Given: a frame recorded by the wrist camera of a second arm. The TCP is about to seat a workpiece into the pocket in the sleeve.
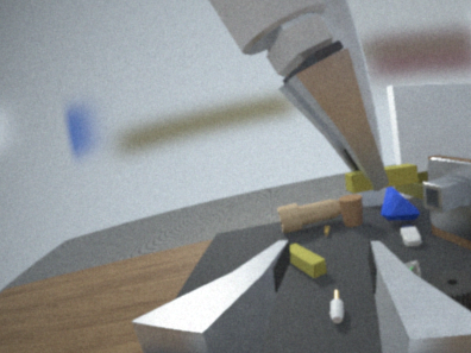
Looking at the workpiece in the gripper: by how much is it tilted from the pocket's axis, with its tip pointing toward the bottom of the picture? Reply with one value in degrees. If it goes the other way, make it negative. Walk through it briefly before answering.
Tip at (413, 172)
50 mm back along its center line: (362, 180)
If it were straight, that would be at (364, 184)
The difference has a component of 3.9 px toward the top of the picture
At about 1.23 px/mm, that's 3.9 / 1.23 = 3.2 mm
Its back end leans asin(3.2 / 50) = 4° that way, so its tip points toward the bottom of the picture
Final answer: 4

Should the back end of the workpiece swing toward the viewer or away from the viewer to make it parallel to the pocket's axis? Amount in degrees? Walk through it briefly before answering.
If it were straight, the workpiece would be seen about 53° from end-on
It's seen about 56° from end-on
Its back end leans 56 - 53 = 3° away from the viewer, so its tip points toward the viewer
Final answer: Toward, 3°
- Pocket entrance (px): (432, 197)
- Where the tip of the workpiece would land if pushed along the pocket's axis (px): (426, 169)
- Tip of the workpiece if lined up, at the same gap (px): (419, 201)
